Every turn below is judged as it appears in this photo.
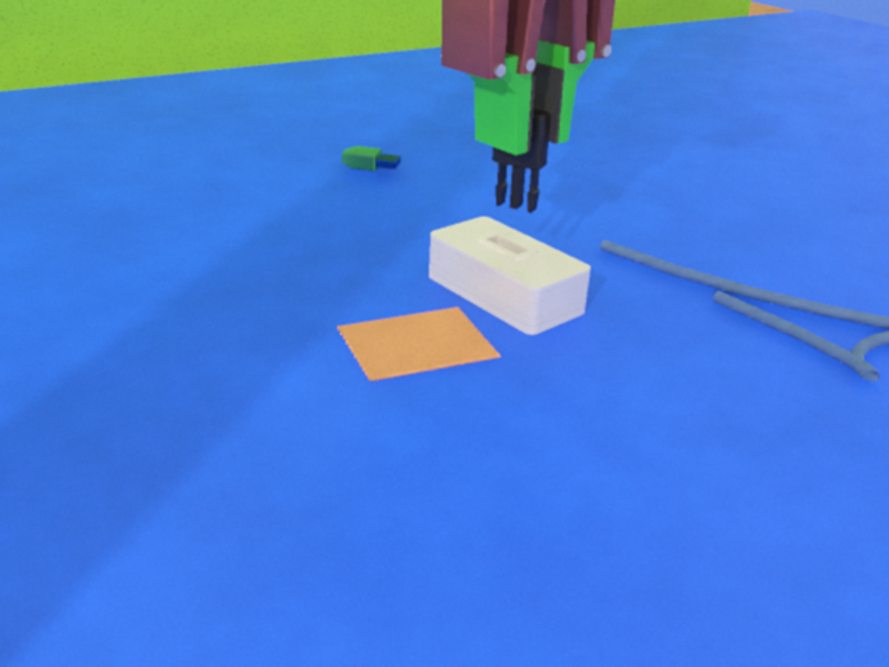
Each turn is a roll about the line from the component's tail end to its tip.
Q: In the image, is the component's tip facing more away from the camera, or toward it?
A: away
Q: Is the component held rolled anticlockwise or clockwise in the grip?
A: anticlockwise
